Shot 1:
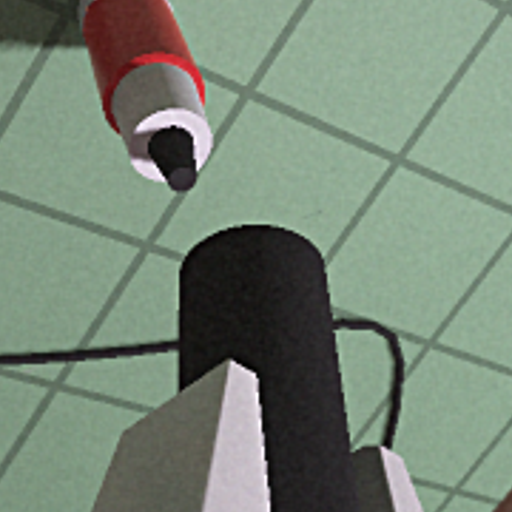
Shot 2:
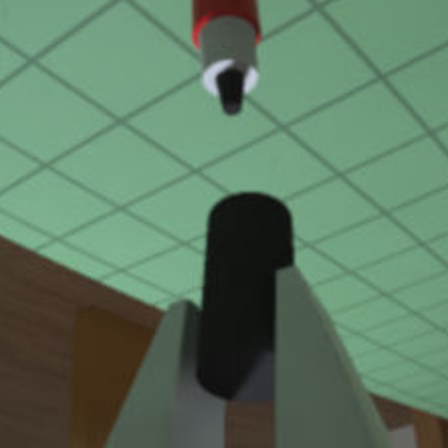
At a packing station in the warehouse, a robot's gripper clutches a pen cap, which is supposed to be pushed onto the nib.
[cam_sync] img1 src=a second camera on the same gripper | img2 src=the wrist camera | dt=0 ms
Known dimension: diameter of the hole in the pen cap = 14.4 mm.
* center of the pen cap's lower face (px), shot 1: (252, 274)
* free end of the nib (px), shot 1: (182, 179)
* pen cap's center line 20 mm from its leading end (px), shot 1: (262, 429)
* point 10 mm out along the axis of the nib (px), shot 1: (197, 222)
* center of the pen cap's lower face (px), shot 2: (250, 221)
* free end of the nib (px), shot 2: (232, 109)
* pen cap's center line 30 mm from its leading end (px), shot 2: (248, 345)
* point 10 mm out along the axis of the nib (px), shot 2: (235, 146)
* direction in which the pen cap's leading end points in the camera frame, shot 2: [0.04, -0.60, 0.80]
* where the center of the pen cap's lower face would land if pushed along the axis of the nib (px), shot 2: (241, 121)
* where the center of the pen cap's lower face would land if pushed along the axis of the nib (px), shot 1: (205, 155)

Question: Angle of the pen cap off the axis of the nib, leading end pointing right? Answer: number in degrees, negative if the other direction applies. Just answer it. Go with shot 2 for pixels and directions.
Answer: 4

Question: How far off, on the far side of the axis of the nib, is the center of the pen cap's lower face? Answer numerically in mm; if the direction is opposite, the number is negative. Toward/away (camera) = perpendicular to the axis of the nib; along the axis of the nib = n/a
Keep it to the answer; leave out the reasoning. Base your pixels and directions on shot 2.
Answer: 4.3

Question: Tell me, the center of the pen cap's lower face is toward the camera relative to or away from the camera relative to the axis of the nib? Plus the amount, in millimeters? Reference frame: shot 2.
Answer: away, 4.3 mm

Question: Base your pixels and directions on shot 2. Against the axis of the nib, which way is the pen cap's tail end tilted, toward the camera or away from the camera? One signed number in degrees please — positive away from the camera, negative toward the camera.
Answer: -14

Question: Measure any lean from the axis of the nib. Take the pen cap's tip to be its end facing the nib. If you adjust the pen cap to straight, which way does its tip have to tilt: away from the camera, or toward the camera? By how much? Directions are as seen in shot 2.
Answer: Toward the camera, 14 degrees
